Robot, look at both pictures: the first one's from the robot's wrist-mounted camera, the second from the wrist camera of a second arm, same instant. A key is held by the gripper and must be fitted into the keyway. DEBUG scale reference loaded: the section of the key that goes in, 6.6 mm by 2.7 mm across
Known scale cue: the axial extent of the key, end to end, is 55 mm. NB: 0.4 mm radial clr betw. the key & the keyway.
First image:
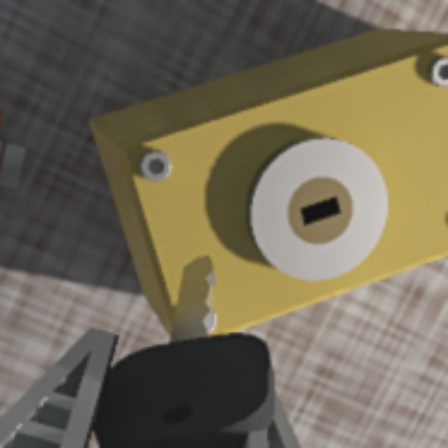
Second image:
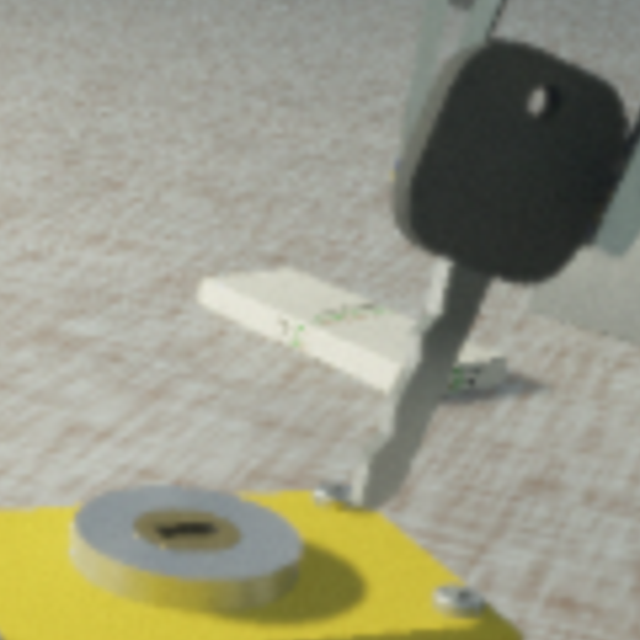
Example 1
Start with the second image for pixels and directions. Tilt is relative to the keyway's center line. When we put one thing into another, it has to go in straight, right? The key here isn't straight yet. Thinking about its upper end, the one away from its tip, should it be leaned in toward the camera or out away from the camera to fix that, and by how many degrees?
In toward the camera, 15 degrees.

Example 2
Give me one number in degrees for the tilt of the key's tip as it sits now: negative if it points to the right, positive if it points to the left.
+14°

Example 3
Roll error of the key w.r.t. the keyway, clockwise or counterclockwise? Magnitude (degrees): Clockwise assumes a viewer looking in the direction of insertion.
Clockwise, 2°

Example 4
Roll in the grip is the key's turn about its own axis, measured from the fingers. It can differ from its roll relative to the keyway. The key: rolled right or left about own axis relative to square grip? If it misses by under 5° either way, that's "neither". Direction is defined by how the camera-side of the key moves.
Right

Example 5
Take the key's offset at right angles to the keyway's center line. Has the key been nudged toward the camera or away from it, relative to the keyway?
Away from it

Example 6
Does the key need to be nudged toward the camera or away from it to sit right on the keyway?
Toward it
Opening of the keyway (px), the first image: [320, 210]
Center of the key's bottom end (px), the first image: [204, 262]
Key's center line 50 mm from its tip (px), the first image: [180, 427]
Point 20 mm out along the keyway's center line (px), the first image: [363, 235]
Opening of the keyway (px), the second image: [187, 530]
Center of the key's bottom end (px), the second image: [361, 506]
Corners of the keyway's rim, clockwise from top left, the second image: [151, 526], [210, 522], [222, 534], [162, 538]
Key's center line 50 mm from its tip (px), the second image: [538, 97]
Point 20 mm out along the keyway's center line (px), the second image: [207, 365]
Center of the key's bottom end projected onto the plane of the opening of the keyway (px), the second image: [360, 510]
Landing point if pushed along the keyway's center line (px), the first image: [204, 262]
